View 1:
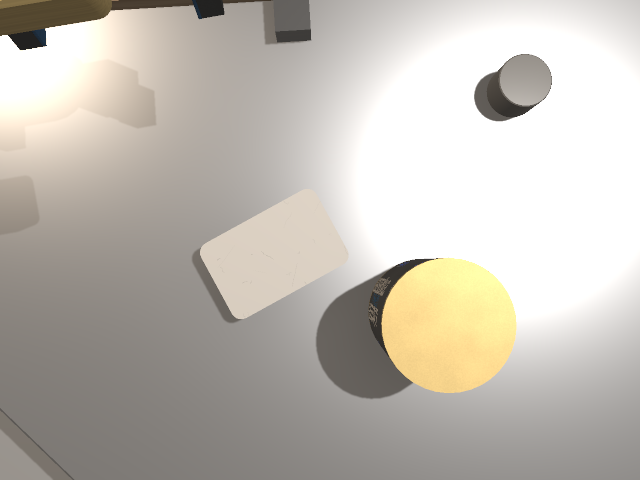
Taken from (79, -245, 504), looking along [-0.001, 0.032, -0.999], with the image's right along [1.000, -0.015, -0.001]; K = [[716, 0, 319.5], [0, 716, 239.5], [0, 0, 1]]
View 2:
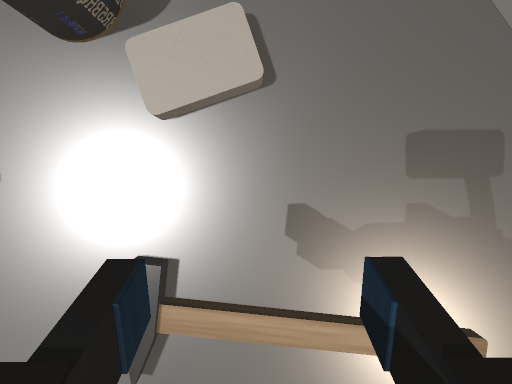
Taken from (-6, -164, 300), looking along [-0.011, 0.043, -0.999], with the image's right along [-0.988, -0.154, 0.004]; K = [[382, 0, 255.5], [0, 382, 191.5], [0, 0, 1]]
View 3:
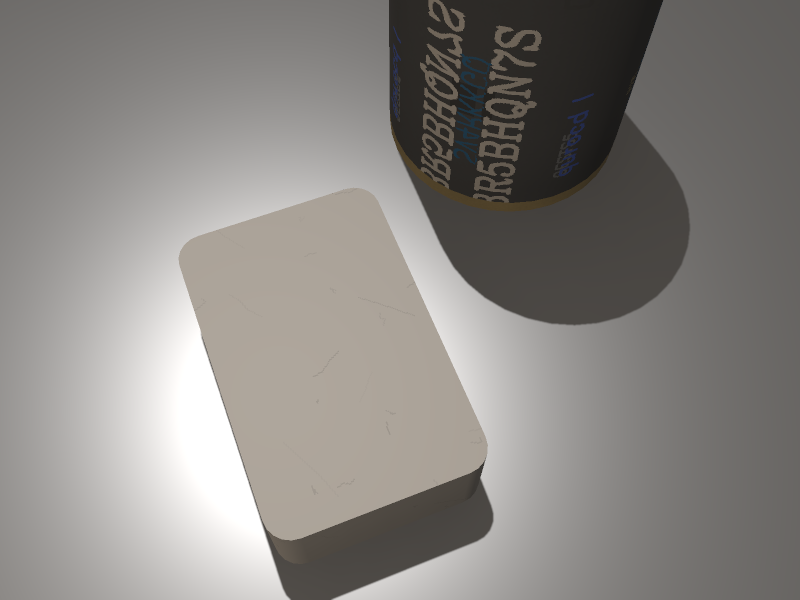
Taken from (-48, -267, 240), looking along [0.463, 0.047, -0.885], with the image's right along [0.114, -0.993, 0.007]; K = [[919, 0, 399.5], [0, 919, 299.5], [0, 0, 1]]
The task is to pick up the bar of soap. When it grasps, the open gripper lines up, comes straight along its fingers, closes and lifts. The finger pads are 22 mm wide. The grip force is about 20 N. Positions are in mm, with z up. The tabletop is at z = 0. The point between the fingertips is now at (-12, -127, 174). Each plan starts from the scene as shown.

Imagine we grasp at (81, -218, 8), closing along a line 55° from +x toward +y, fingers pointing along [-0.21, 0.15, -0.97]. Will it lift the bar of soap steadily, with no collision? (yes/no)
no

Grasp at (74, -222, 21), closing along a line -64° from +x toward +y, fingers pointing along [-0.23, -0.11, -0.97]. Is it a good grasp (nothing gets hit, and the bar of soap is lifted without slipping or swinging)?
No.

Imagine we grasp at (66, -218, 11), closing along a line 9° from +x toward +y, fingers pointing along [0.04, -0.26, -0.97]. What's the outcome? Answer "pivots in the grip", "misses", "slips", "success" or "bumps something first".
bumps something first

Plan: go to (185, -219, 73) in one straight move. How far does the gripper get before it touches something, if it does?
All the way
